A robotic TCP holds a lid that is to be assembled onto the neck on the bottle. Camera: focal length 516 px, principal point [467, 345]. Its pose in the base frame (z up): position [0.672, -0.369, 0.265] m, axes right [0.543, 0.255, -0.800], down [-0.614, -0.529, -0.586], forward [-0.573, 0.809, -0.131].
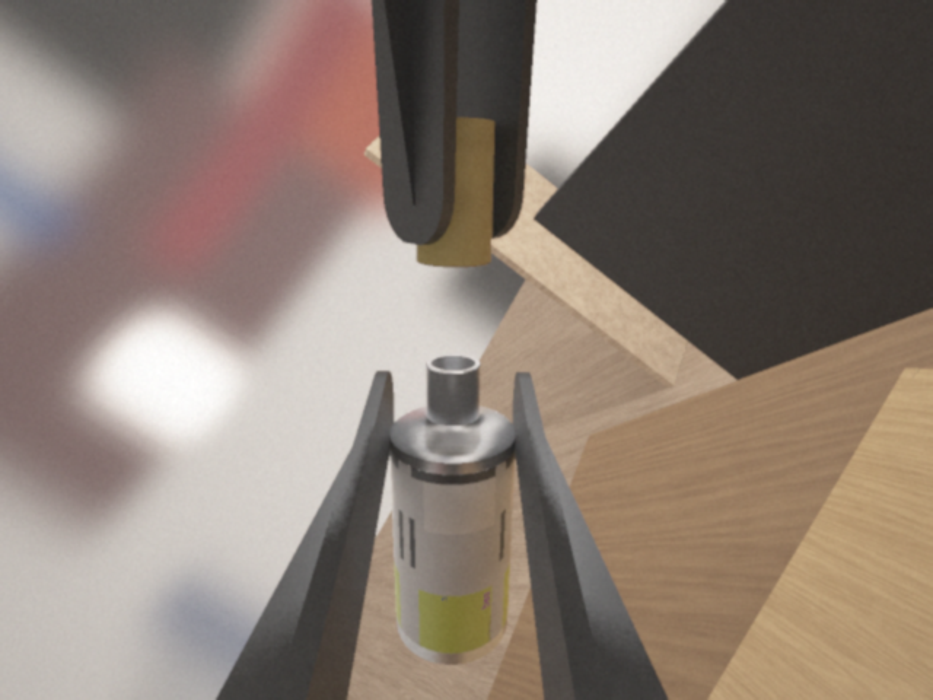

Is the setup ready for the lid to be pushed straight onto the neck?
Yes. It's lined up and straight, so push it straight on.
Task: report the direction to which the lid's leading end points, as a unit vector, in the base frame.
[-0.77, -0.26, -0.59]
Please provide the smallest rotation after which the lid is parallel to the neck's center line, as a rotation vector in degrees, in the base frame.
[0, 0, 0]
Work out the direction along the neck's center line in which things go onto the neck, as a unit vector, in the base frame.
[-0.77, -0.26, -0.59]
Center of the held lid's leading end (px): [453, 261]
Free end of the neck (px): [453, 362]
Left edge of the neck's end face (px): [425, 362]
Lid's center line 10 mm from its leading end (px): [453, 217]
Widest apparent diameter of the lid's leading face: 75 px
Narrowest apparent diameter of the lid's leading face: 11 px
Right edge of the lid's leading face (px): [490, 262]
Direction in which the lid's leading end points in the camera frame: [-0.01, 0.95, 0.30]
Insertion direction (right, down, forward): [-0.01, 0.95, 0.30]
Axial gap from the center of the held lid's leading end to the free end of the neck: 0.0249 m
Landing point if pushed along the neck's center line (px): [453, 362]
